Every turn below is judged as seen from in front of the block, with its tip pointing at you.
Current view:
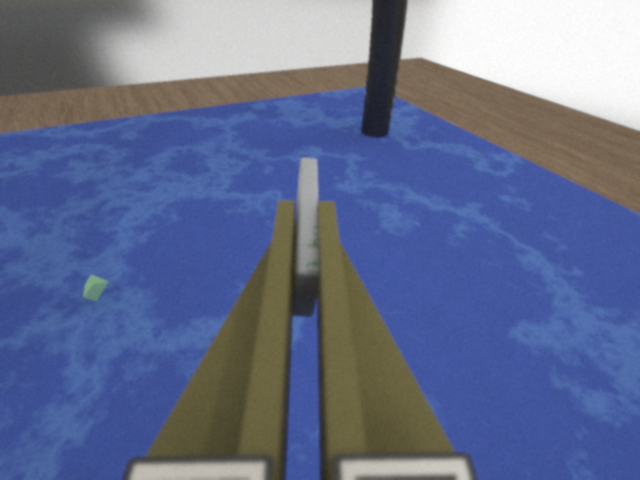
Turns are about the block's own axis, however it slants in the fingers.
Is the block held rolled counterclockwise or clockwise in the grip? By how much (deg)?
5° counterclockwise
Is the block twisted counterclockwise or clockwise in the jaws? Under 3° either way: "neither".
Counterclockwise
